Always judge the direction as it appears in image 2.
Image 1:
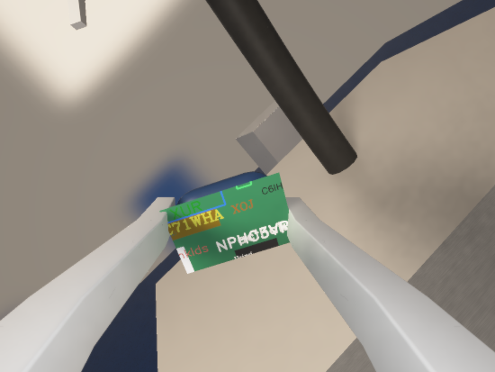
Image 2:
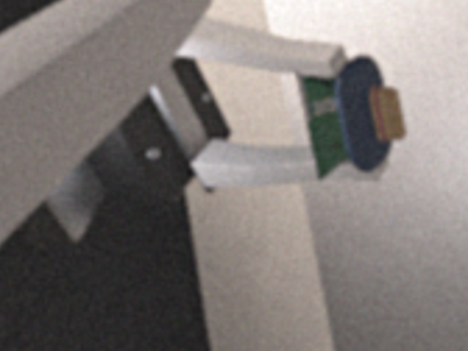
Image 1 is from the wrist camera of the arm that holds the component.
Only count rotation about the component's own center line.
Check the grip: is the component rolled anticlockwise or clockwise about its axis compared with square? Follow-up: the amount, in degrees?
clockwise, 17.6°

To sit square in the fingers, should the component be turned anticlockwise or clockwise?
anticlockwise
